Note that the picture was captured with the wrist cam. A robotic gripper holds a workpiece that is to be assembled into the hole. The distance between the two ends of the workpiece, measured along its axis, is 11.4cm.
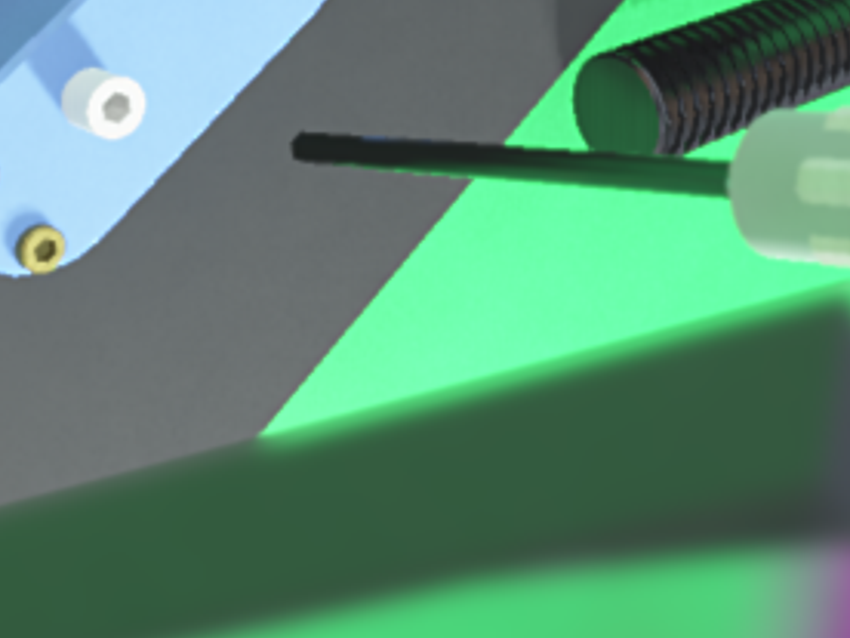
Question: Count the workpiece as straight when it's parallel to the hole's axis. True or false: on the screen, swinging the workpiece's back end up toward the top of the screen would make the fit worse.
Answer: True
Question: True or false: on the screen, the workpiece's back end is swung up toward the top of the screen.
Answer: True
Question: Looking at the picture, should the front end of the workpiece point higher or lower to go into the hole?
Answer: higher
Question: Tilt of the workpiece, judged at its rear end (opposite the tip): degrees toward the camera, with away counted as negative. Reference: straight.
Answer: 7°
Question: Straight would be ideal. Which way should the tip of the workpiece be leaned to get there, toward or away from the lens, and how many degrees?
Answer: Toward the lens, 7°
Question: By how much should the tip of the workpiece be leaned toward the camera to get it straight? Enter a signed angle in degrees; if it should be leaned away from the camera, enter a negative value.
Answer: 7°
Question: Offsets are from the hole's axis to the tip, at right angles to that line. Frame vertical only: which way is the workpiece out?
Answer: Toward the top
